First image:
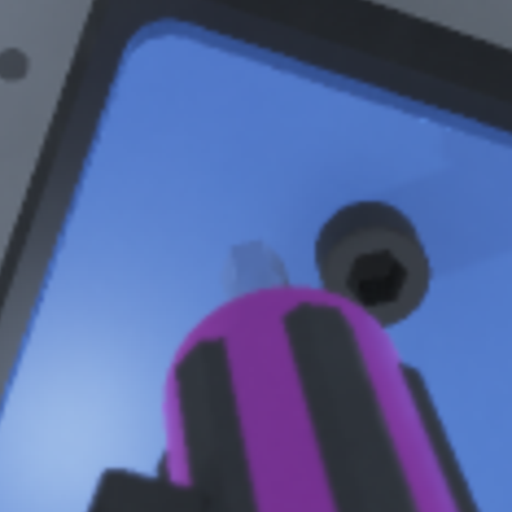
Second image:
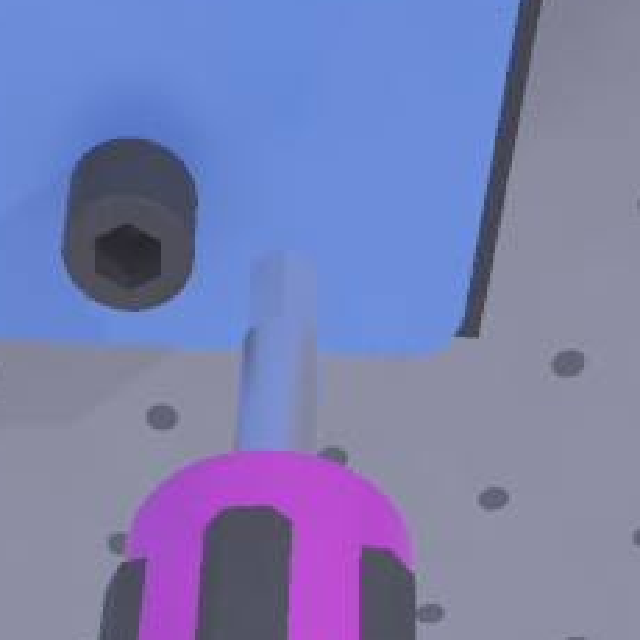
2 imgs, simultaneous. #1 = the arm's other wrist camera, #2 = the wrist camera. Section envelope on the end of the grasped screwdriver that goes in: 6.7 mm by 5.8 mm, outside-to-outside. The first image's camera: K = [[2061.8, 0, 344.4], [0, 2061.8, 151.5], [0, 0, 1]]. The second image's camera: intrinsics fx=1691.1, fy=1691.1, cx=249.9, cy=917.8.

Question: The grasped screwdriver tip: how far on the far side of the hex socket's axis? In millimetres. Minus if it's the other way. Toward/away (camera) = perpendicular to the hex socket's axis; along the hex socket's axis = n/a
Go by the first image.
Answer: -6.3
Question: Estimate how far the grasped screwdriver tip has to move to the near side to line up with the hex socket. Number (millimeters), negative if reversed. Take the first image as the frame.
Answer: -6.3
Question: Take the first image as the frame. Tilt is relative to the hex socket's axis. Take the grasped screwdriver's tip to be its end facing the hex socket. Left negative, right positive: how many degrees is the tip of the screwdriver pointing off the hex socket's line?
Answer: -2°
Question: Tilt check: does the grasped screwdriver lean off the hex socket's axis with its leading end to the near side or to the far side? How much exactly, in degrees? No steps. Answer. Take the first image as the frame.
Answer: 1 deg to the near side
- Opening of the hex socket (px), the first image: x=376, y=278
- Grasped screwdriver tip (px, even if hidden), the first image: x=251, y=266
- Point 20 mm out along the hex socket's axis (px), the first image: x=399, y=347
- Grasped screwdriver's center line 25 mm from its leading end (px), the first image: x=274, y=358
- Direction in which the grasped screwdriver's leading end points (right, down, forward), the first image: [-0.13, -0.29, 0.95]
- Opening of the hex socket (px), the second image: x=127, y=257
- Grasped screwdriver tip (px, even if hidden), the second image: x=285, y=277
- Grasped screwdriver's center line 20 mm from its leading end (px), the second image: x=276, y=431
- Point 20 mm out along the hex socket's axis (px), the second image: x=115, y=406
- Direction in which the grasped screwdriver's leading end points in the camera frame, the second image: [0.05, -0.83, 0.55]
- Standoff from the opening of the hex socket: 4.2 mm
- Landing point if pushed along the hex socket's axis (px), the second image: x=285, y=248
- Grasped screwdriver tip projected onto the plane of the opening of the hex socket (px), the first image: x=249, y=253
